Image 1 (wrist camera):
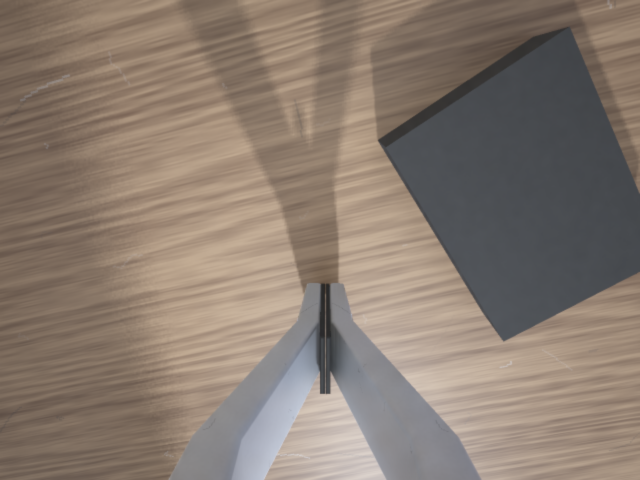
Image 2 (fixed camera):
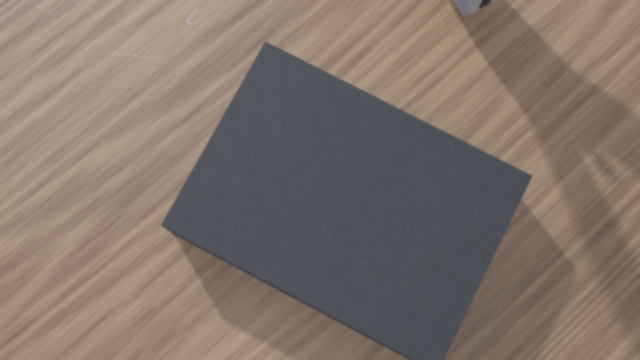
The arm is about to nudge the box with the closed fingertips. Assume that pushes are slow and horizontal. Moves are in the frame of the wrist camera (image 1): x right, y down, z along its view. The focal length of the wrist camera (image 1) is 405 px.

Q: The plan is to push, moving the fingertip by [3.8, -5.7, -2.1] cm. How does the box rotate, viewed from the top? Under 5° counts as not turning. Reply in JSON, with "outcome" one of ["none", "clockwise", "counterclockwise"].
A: {"outcome": "clockwise"}
